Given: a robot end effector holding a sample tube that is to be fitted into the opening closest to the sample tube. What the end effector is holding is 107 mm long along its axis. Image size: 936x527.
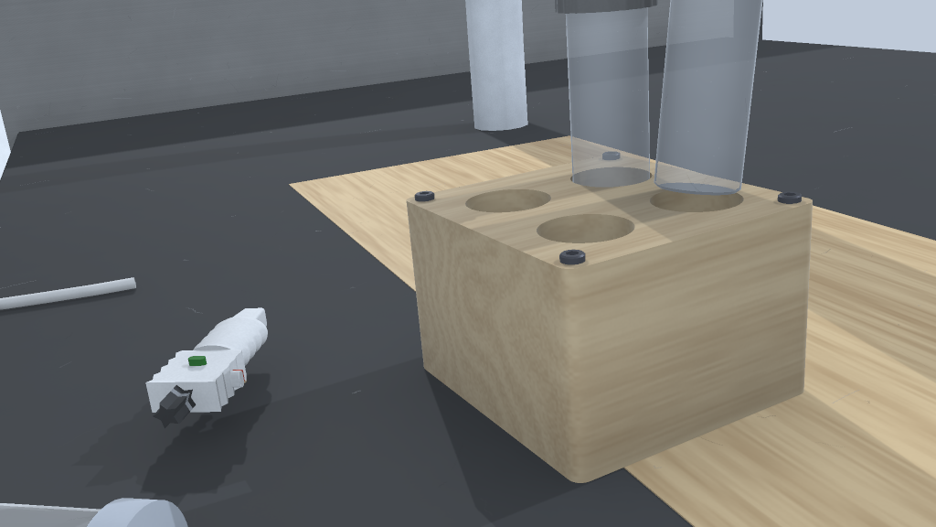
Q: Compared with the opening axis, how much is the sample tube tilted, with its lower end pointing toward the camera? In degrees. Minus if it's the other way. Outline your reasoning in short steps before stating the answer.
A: If it were straight, the sample tube would be seen about 75° from end-on
It's seen about 82° from end-on
Its rear end leans 82 - 75 = 7° away from the camera, so its lower end points toward the camera
Answer: +7

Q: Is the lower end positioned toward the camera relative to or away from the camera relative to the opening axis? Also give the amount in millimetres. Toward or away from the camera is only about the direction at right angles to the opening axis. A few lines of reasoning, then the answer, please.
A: Lower end at (696, 188), opening at (696, 199)
Gap along the axis ≈ 1.9 mm
Pushed straight in, it lands at (696, 194)
Its miss has a component of 4.7 px away from the camera
Scale that way ≈ 0.91 px/mm
Offset = 4.7 / 0.91 = 5.2 mm
Answer: Away, 5.2 mm

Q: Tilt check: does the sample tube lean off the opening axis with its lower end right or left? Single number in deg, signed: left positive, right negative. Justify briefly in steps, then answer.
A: Lower end at (696, 188)
50 mm back along its center line: (714, 13)
If it were straight, that would be at (697, 14)
The difference has a component of 17.6 px right
At about 3.69 px/mm, that's 17.6 / 3.69 = 4.8 mm
Its rear end leans asin(4.8 / 50) = 6° that way, so its lower end points left
Answer: +6
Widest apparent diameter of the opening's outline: 94 px
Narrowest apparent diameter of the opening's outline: 24 px
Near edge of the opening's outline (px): (696, 212)
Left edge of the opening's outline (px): (649, 200)
